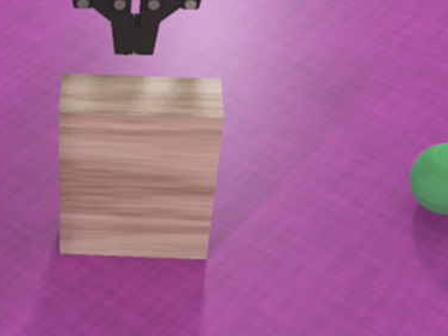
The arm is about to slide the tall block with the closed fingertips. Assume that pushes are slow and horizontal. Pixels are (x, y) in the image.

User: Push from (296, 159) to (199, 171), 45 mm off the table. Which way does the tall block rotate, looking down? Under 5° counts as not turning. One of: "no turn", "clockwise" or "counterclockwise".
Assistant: clockwise
